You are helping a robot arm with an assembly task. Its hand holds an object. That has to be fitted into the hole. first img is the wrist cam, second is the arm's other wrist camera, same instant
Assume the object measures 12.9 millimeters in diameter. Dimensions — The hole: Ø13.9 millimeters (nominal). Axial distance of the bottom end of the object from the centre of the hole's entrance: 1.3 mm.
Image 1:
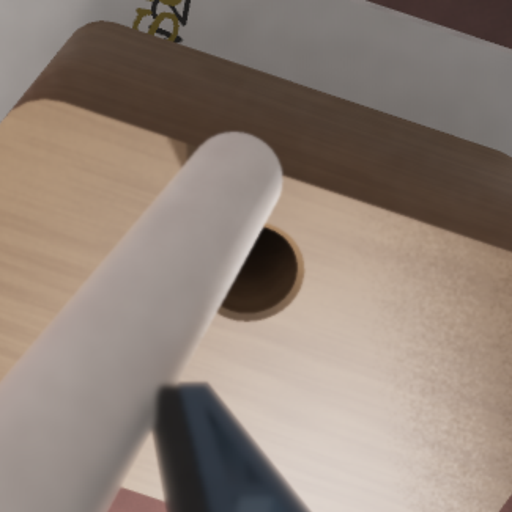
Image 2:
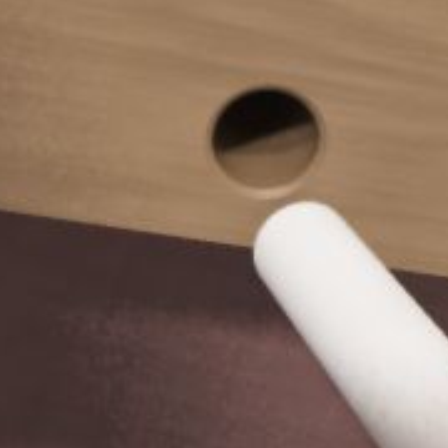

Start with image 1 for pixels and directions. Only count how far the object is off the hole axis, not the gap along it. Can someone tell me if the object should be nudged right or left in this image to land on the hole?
It should be nudged right.
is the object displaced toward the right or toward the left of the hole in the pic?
toward the left
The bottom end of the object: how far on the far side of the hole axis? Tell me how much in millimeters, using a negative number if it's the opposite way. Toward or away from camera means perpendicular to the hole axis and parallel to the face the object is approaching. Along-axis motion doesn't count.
-14.7
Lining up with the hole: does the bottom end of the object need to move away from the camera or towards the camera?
Away
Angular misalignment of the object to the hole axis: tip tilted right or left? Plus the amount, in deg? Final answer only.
Right, 12 degrees
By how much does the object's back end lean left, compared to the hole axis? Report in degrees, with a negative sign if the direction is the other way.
+12
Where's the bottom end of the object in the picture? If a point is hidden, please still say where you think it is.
(235, 177)
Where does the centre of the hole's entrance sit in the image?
(248, 272)
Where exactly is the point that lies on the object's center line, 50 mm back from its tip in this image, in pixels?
(123, 341)
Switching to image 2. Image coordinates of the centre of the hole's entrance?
(266, 142)
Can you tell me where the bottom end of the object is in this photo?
(299, 245)
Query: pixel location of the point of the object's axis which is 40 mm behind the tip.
(412, 389)
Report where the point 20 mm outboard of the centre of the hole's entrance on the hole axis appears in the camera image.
(282, 206)
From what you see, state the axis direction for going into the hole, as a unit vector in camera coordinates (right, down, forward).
[-0.16, -0.37, 0.92]
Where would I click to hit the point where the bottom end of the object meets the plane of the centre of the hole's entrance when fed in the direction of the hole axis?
(298, 241)
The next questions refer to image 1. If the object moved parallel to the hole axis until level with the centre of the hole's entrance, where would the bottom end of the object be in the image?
(235, 174)
